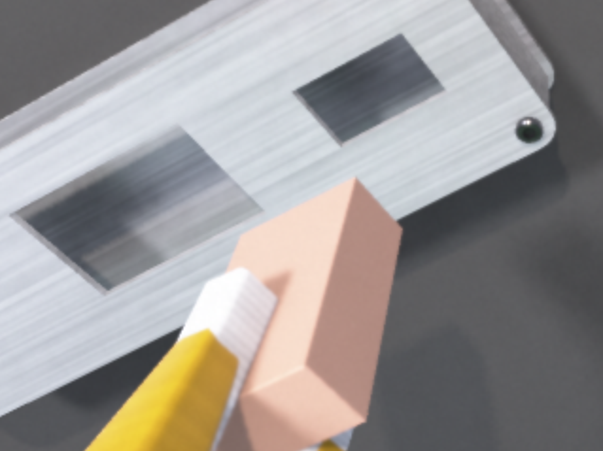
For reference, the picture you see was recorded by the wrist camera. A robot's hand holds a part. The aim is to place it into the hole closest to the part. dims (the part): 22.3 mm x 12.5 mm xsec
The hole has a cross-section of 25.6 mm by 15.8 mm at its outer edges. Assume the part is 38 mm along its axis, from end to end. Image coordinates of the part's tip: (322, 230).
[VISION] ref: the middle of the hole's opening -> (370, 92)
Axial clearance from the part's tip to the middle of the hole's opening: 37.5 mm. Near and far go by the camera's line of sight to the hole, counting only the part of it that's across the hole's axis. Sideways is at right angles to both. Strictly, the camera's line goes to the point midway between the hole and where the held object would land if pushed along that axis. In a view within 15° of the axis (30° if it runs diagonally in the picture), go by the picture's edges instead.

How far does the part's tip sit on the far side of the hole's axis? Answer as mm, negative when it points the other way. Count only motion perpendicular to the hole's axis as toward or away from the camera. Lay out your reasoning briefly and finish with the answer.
Tip at (322, 230), hole at (370, 92)
Gap along the axis ≈ 37.5 mm
Pushed straight in, it lands at (360, 104)
Its miss has a component of 13.9 px away from the camera
Scale that way ≈ 4.24 px/mm
Offset = 13.9 / 4.24 = 3.3 mm
=> 3.3
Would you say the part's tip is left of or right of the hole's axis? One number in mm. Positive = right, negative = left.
-1.2
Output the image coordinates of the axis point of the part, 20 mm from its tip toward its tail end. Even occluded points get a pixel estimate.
(295, 322)
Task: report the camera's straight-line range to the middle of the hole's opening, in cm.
19.2 cm
